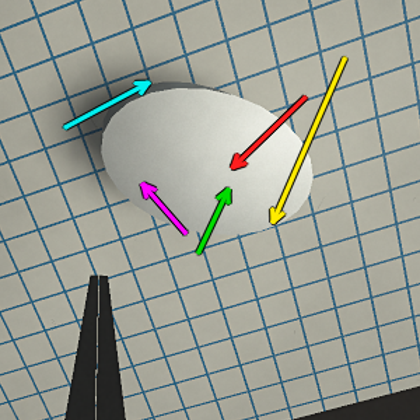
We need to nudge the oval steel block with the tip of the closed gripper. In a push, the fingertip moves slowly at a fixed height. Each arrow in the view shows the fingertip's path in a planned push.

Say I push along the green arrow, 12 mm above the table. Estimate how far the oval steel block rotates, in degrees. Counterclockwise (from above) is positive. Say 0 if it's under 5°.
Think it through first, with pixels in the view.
The push goes from (198, 252) to (228, 190).
In the view, it goes mostly up.
The center of mass is at (198, 154). Projected to the push's height, it's at (194, 150).
The push's line passes right of the center of mass.
Pushing up, right of the center of mass, turns it counterclockwise.
Answer: 17
